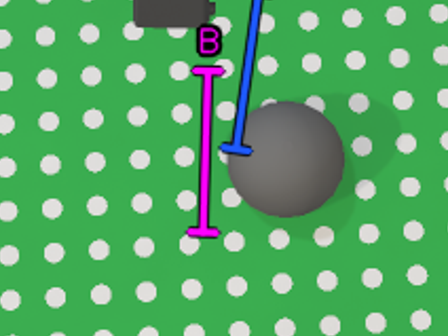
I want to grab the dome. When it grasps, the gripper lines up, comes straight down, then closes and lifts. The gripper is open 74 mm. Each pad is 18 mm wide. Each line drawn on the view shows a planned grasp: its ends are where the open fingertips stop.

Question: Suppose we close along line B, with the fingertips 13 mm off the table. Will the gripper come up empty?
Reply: Yes.
